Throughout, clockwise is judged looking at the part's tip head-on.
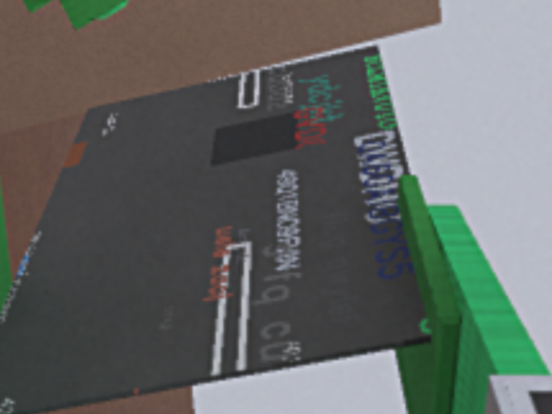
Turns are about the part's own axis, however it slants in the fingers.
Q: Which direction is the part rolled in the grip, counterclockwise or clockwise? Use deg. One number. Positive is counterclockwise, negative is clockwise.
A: -14
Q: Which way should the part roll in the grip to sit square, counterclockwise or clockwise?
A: counterclockwise
